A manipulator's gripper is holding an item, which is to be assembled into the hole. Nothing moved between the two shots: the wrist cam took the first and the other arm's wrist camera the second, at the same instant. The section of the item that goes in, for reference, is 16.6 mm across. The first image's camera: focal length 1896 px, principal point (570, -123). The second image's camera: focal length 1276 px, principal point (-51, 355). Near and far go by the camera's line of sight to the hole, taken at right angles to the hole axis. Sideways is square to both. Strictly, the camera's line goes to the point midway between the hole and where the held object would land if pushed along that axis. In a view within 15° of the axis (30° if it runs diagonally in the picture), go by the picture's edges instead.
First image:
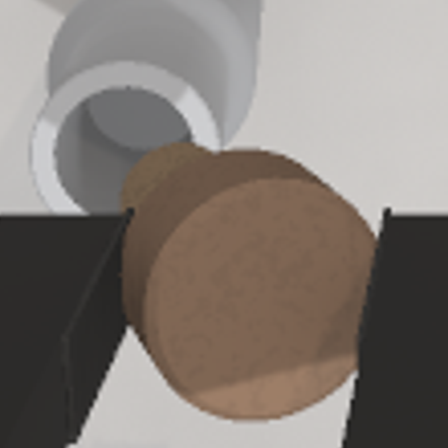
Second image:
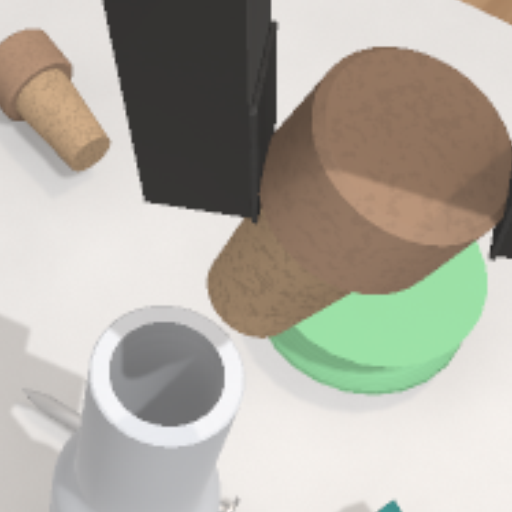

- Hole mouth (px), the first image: (124, 154)
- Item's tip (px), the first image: (178, 199)
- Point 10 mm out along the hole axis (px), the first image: (118, 174)
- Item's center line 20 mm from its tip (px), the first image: (221, 247)
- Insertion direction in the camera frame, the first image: [-0.15, -0.10, 0.98]
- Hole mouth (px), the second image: (166, 373)
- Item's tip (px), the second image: (253, 291)
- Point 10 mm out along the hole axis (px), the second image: (174, 343)
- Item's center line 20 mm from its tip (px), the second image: (328, 223)
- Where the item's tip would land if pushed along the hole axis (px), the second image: (221, 379)
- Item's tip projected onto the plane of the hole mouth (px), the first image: (190, 142)

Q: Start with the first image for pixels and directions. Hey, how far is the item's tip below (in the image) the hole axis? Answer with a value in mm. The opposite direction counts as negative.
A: -1.2

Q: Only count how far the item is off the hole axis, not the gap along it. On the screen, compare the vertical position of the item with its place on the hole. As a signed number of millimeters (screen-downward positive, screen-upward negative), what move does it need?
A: +1.2 mm

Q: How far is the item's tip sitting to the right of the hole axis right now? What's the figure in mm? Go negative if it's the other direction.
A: 8.1

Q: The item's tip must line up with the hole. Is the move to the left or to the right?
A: Left

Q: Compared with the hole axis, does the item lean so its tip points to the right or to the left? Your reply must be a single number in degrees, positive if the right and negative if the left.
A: -16

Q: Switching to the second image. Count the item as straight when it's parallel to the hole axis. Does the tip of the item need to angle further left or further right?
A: Further right

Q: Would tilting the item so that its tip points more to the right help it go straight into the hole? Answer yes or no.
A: yes
